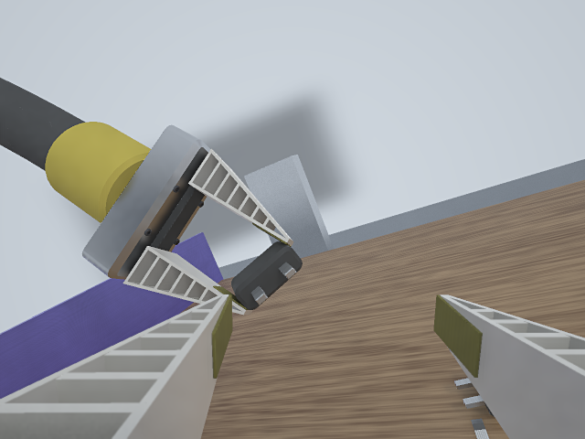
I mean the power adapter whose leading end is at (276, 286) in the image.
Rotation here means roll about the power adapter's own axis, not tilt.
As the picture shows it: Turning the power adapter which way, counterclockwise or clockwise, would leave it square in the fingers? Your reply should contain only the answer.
Counterclockwise
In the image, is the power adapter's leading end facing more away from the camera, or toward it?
Toward
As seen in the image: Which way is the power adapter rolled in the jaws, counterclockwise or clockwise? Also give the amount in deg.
18° clockwise
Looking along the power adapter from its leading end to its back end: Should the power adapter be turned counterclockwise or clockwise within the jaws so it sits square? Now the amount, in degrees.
18° counterclockwise
